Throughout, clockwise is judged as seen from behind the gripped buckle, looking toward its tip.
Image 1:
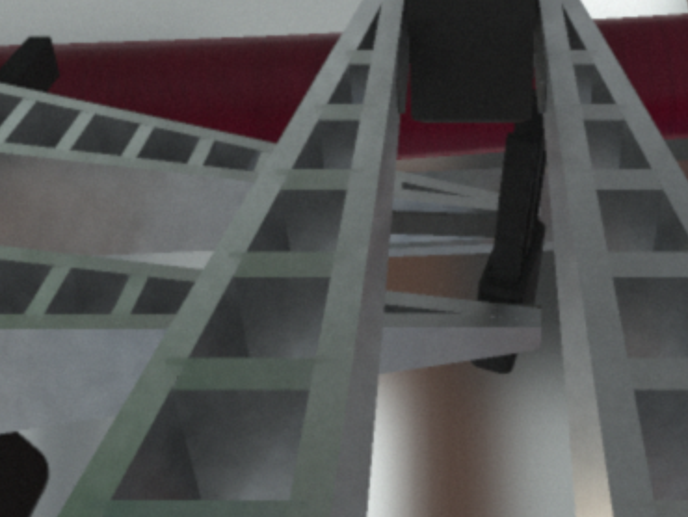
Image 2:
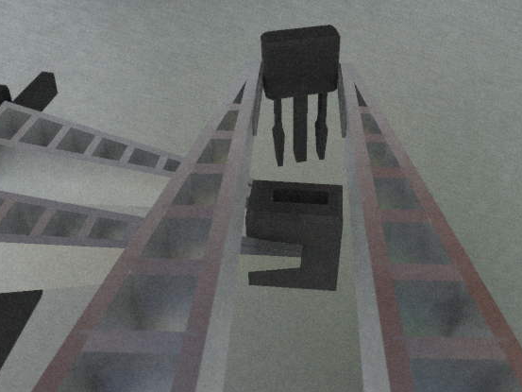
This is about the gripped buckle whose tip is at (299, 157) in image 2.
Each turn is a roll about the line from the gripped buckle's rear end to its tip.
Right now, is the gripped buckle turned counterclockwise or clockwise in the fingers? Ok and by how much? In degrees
Counterclockwise, 13.2°
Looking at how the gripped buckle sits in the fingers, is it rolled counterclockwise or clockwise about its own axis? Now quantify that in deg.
Counterclockwise, 13.2°
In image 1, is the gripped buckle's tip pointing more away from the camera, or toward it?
Toward
